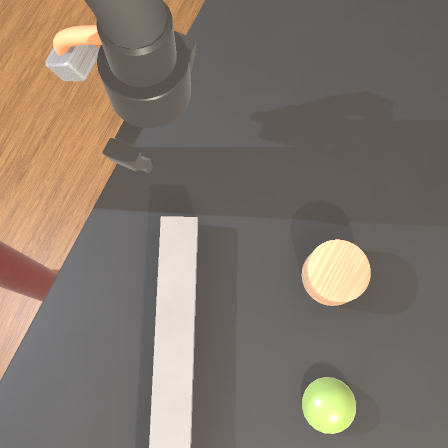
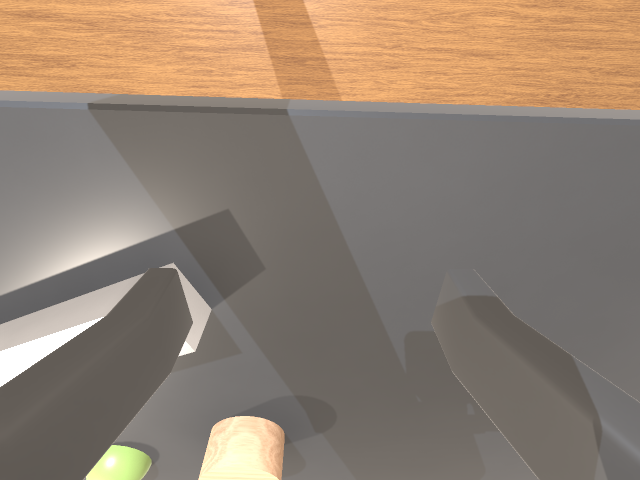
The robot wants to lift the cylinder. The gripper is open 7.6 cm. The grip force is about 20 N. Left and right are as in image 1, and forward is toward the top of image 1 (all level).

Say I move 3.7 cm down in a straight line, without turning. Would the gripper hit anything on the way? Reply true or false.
false
